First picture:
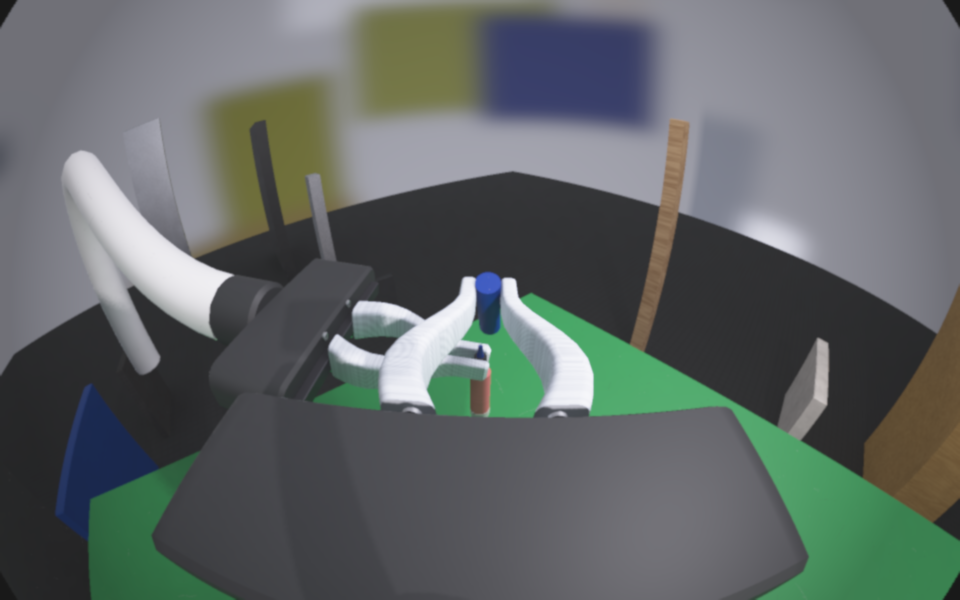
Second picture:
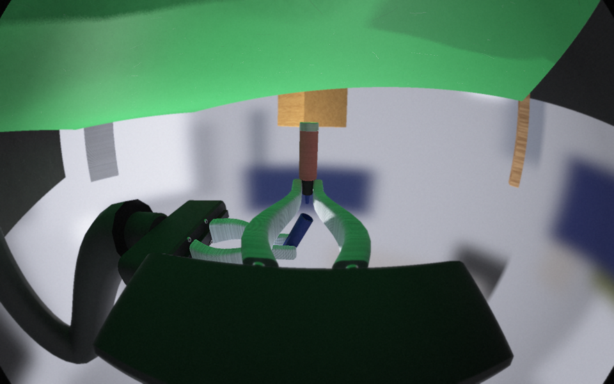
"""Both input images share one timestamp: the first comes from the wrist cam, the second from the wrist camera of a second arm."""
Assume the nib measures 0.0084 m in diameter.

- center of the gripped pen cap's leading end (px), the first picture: (489, 325)
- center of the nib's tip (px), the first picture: (480, 345)
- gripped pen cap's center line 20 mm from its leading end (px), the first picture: (489, 306)
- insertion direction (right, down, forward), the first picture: [-0.01, 0.85, 0.53]
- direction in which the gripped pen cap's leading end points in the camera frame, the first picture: [0.05, 0.53, 0.85]
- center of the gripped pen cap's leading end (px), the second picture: (307, 217)
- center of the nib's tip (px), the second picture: (307, 203)
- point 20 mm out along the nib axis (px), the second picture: (306, 226)
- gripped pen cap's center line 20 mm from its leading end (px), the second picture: (295, 236)
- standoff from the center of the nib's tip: 0.014 m
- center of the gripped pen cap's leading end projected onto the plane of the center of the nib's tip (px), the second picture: (307, 200)
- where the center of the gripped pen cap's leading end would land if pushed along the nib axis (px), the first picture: (489, 346)

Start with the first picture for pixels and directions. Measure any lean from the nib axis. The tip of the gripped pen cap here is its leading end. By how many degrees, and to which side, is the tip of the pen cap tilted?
3° to the right

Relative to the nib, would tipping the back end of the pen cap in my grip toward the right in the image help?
Yes

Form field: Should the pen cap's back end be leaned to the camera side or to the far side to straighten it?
The back end should be leaned 26° to the far side.

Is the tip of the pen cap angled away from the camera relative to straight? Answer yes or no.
yes

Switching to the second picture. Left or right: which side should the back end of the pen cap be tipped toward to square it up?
Right

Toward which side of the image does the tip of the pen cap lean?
Right
